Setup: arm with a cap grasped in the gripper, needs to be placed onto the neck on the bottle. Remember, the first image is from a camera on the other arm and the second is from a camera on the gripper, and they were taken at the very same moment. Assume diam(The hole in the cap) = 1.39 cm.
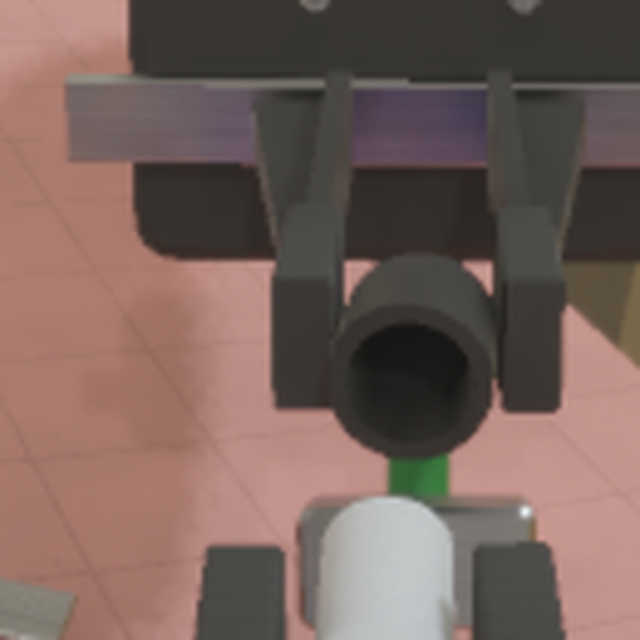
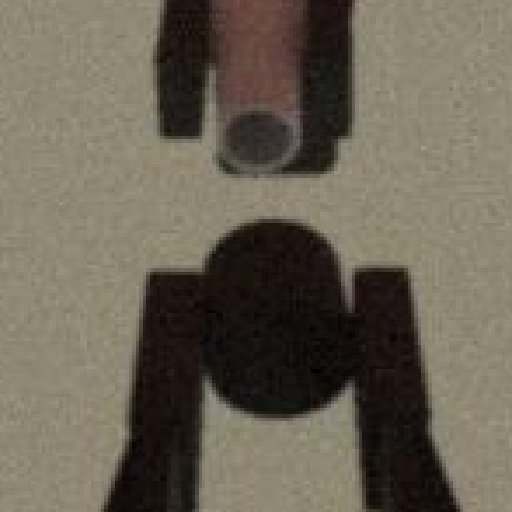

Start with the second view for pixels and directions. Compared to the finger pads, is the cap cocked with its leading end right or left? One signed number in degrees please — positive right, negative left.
-4

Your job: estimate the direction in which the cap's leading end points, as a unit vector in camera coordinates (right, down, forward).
[-0.05, -0.29, 0.95]

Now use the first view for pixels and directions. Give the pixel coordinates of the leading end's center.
(409, 383)

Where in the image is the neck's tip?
(387, 549)

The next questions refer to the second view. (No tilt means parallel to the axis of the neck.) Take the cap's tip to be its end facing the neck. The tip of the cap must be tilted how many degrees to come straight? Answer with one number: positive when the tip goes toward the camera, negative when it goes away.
+9°

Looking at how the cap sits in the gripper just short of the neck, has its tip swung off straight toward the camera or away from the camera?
Its tip has swung 9° away from the camera.

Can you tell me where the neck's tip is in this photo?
(257, 138)

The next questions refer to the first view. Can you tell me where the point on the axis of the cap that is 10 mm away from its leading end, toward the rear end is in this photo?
(415, 352)

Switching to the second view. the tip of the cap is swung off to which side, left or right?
left

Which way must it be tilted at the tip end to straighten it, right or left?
right

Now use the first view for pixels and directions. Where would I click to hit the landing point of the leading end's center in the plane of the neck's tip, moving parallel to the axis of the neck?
(407, 524)

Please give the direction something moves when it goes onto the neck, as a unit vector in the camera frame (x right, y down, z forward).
[-0.01, 0.32, -0.95]

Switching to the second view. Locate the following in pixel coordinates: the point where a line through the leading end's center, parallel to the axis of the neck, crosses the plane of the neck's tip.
(270, 154)

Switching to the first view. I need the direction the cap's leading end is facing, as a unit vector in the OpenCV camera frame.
[-0.08, 0.17, -0.98]

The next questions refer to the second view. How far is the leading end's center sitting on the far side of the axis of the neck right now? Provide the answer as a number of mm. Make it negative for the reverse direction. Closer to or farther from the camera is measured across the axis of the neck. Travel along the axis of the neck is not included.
3

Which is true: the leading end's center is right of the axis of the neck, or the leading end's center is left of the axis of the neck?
Right

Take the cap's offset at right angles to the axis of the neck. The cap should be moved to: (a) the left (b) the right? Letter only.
a

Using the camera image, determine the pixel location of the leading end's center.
(271, 277)

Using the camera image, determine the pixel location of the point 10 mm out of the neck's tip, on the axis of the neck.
(257, 180)

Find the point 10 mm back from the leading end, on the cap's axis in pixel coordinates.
(276, 320)

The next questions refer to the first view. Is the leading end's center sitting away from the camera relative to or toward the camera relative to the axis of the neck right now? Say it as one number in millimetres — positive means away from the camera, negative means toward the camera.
-3

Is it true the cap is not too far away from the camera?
Yes
